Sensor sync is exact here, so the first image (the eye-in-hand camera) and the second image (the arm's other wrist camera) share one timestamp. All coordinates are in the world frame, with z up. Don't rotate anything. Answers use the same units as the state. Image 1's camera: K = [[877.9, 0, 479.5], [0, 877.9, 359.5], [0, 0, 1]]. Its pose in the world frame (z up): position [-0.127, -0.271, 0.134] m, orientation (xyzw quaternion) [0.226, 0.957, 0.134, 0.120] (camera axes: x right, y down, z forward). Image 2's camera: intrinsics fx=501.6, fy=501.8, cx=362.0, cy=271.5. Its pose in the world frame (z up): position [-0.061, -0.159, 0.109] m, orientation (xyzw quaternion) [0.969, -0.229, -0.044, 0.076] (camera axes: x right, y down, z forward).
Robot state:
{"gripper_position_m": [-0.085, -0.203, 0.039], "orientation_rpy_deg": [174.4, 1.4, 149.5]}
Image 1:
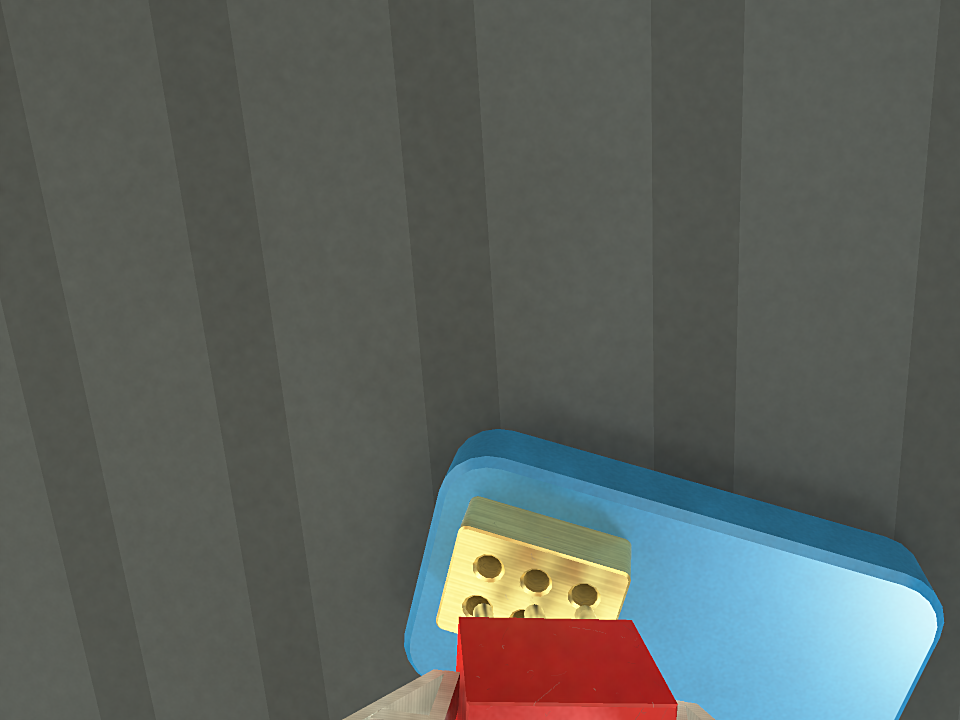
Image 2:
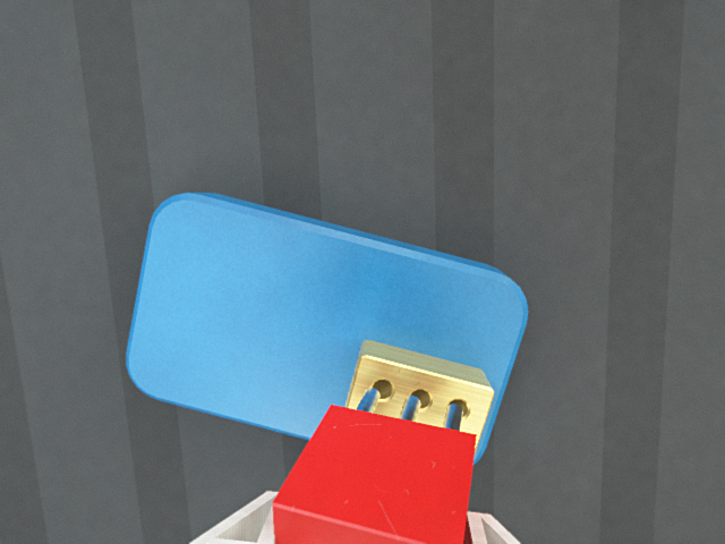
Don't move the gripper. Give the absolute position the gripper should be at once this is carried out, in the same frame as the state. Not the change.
[-0.085, -0.203, 0.039]

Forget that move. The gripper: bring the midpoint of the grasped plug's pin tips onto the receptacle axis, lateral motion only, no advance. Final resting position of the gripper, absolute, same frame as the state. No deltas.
[-0.085, -0.206, 0.039]

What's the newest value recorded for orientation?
[174.4, 1.4, 149.5]
